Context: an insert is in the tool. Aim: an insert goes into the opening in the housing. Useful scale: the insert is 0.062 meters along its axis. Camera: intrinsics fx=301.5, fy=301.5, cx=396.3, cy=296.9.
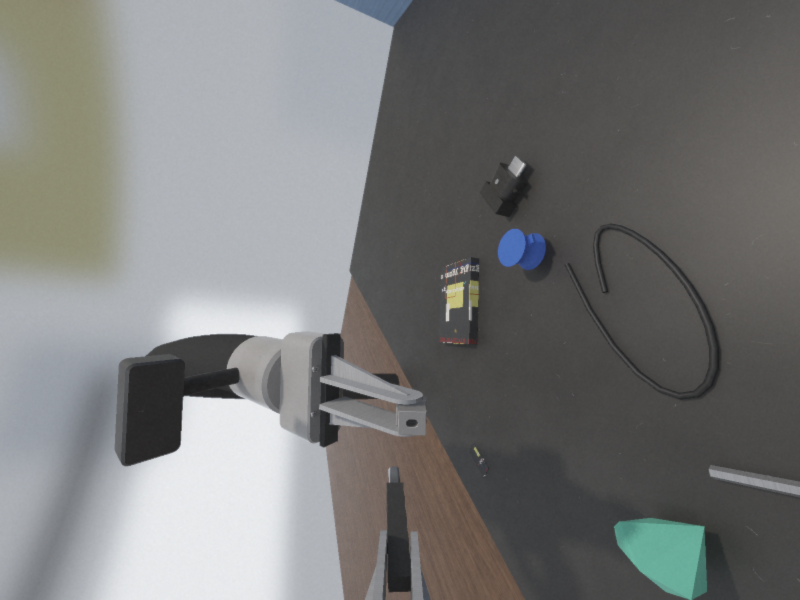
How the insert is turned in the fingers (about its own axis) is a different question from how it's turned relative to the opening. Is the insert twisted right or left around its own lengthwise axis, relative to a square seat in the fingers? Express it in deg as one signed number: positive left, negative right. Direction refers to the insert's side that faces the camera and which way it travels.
0
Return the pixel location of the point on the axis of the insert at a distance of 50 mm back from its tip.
(398, 553)
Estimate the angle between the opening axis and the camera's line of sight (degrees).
22 deg
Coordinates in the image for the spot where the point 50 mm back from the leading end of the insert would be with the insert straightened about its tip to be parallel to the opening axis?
(390, 542)
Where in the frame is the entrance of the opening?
(412, 423)
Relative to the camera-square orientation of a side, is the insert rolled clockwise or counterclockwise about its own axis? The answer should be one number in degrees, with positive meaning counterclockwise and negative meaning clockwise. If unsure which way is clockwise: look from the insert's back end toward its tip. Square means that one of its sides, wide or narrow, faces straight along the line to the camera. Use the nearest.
-4
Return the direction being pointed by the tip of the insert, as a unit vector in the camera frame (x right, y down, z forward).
[-0.04, -0.08, 1.00]
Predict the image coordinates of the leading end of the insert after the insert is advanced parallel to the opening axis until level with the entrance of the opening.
(394, 463)
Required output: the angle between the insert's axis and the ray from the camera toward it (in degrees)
34 deg
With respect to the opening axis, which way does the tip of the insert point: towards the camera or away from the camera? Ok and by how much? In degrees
Towards, 5 deg
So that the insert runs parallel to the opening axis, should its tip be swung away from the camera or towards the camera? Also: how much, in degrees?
Away, 5 deg
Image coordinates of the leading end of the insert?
(394, 469)
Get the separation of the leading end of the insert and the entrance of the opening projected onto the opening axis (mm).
7 mm
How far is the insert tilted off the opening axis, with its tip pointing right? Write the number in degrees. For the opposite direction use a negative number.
-3
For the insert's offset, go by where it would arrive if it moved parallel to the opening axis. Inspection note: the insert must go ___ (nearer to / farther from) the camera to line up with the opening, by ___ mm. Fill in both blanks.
Nearer to, 23 mm
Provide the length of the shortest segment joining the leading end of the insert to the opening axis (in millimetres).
25 mm
